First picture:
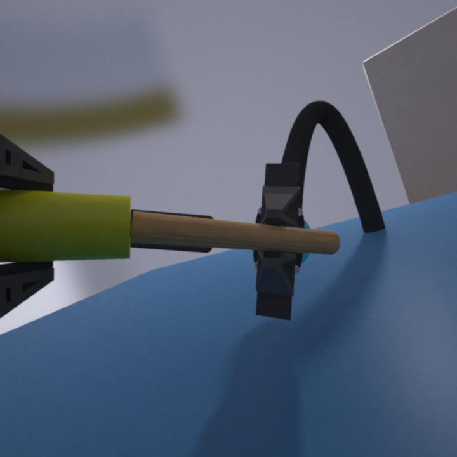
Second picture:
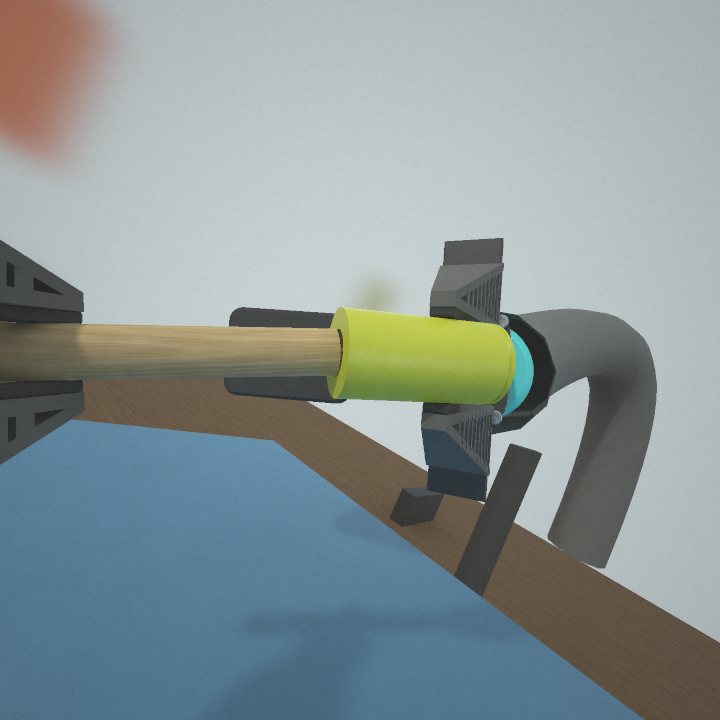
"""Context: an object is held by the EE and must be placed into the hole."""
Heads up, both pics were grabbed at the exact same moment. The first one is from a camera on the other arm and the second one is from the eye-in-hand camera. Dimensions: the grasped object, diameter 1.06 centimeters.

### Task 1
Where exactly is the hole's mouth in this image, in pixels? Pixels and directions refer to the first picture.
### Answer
(130, 227)
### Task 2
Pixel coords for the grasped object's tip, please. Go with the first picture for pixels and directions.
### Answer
(132, 226)
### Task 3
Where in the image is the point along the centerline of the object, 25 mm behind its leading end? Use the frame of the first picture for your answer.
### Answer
(204, 232)
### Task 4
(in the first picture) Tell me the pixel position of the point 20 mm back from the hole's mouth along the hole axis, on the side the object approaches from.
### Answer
(190, 227)
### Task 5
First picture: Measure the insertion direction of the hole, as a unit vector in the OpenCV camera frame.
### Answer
[-0.94, -0.01, -0.35]
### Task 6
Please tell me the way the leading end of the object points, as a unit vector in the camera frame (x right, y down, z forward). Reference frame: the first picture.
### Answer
[-0.93, -0.09, -0.35]
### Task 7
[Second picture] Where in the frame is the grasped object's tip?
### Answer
(334, 352)
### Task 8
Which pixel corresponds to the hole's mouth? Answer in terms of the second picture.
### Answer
(336, 352)
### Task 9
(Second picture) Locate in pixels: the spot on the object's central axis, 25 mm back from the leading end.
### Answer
(216, 352)
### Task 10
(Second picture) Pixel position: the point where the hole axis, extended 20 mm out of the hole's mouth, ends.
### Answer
(244, 345)
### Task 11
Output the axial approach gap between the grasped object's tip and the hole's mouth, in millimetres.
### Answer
0
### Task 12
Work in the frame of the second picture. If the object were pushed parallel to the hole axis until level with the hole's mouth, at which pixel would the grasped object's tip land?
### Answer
(336, 352)
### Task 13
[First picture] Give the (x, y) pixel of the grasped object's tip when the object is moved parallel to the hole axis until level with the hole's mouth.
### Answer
(130, 226)
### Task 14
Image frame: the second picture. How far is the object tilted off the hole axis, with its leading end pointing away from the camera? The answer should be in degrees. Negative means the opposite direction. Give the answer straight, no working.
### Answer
0
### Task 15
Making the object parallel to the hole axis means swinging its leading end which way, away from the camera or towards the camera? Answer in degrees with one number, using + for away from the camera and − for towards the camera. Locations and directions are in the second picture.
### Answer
0
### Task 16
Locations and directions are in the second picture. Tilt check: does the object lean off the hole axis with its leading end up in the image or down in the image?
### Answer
Up
